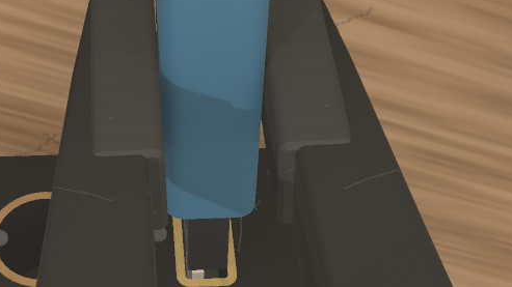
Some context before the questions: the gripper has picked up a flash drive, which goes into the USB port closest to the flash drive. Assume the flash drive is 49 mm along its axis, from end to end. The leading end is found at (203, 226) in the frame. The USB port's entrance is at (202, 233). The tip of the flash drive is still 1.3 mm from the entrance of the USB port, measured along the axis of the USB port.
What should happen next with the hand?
It's lined up and straight, so slide it straight in.
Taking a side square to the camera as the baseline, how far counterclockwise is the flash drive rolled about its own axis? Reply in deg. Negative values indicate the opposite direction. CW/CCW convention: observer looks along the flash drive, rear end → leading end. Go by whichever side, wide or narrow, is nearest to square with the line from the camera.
5
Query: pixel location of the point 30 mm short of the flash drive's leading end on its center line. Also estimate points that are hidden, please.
(207, 47)
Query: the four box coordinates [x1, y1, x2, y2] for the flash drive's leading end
[180, 184, 227, 271]
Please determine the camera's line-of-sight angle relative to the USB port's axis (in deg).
35°
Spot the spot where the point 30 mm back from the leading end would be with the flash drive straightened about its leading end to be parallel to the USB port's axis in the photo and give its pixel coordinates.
(209, 47)
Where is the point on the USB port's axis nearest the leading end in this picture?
(203, 226)
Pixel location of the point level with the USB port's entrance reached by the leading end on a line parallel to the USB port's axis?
(203, 233)
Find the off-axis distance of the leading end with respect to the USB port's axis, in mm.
0.1 mm
